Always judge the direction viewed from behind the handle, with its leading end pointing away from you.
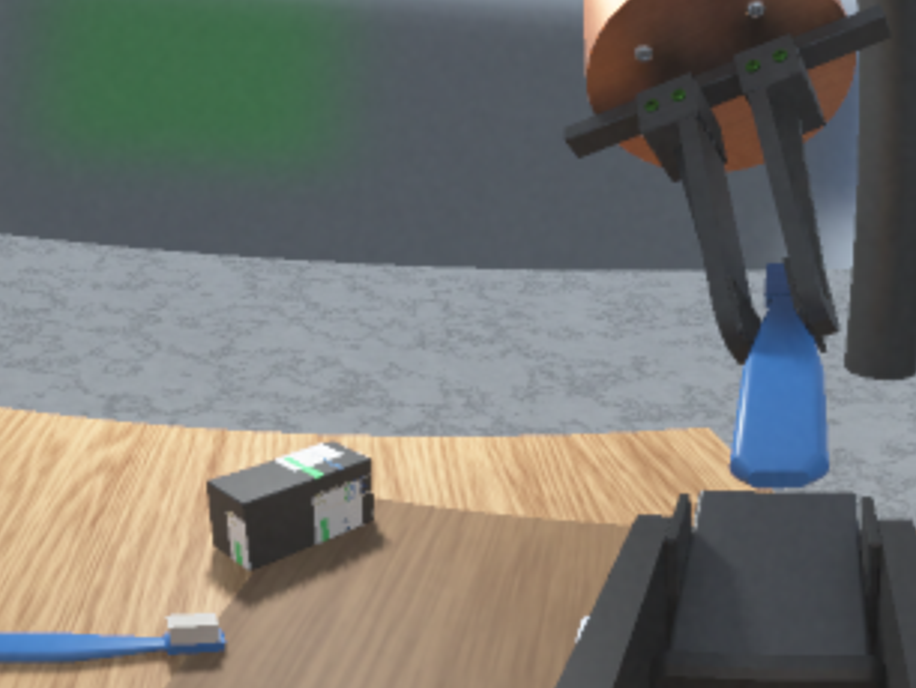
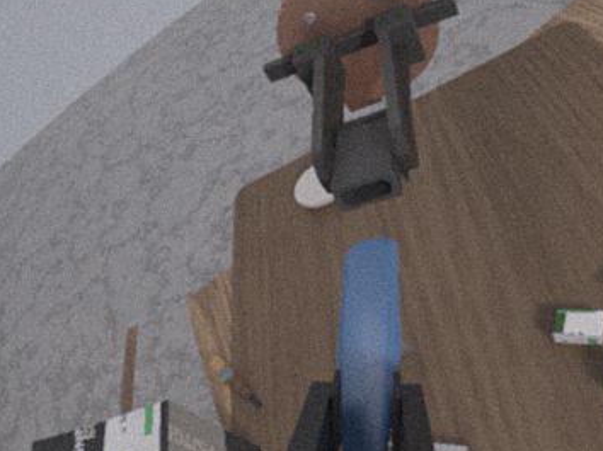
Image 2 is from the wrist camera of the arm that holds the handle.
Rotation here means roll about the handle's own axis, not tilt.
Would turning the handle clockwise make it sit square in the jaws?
Yes
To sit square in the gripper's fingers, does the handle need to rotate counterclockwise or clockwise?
Clockwise
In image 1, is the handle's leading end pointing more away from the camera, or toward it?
Toward
